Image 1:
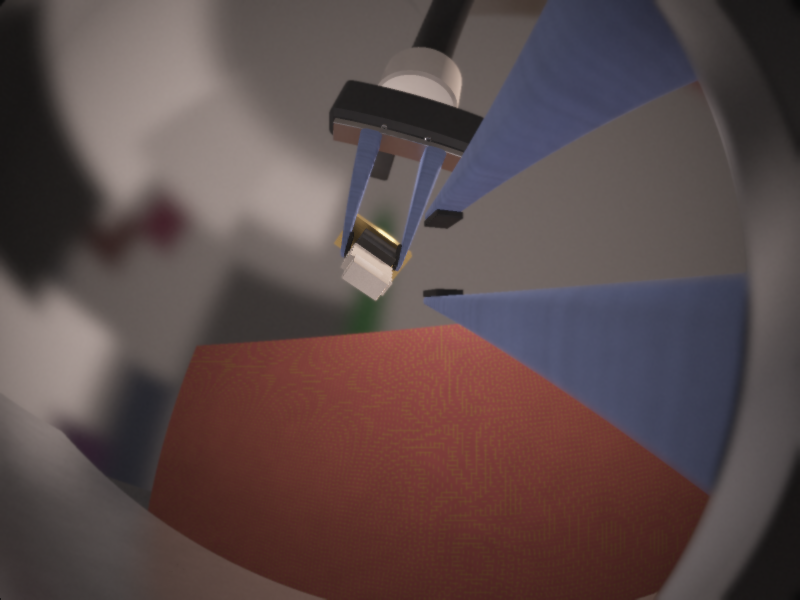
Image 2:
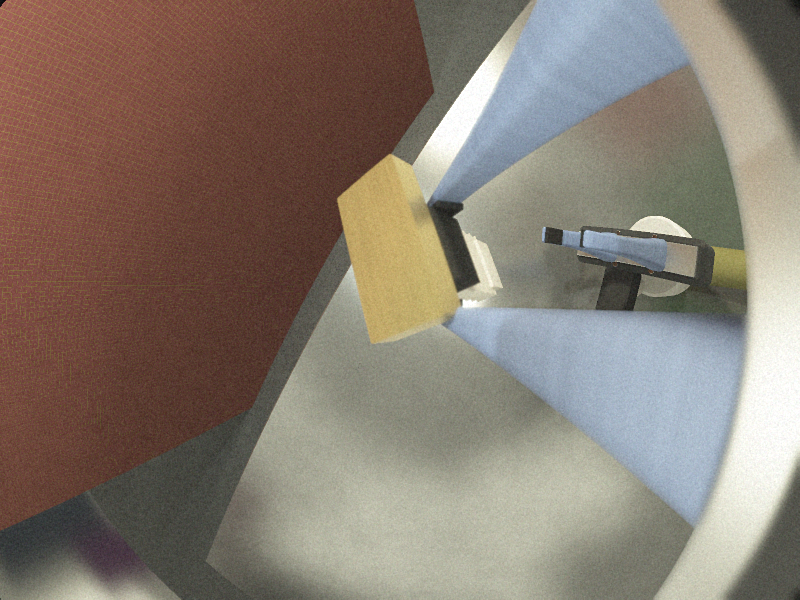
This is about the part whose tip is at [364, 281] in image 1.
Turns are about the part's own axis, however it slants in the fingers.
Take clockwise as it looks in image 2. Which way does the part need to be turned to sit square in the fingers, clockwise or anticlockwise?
clockwise
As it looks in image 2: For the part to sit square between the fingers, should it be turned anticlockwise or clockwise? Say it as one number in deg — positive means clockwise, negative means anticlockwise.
21
